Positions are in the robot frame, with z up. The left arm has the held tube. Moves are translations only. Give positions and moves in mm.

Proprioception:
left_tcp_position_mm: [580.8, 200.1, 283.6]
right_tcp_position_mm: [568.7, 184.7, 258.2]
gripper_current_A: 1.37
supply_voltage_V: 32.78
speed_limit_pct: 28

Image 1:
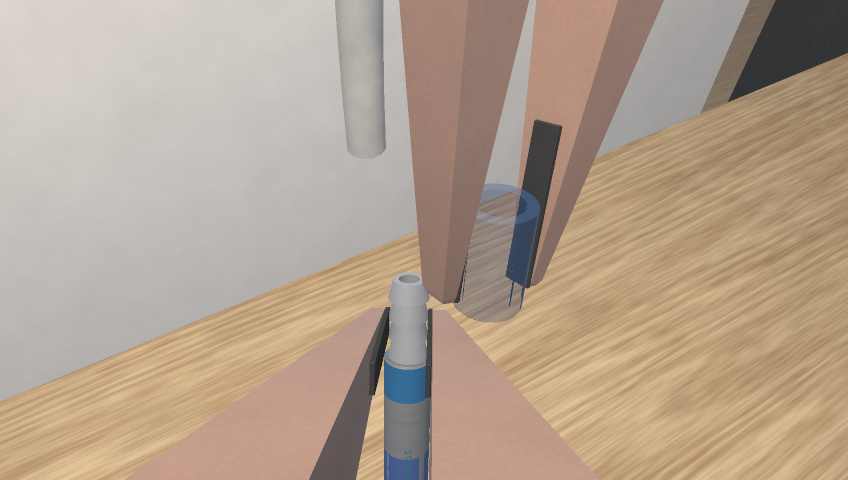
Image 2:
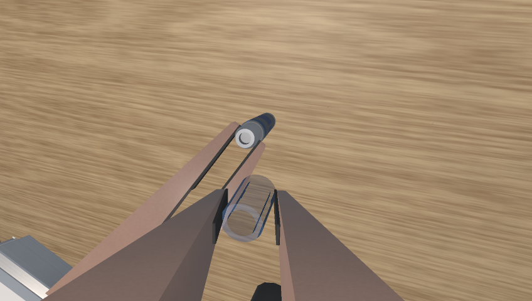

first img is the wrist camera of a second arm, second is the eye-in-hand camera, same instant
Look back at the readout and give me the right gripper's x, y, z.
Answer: [568.7, 184.7, 258.2]
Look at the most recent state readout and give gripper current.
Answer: 1.37 A
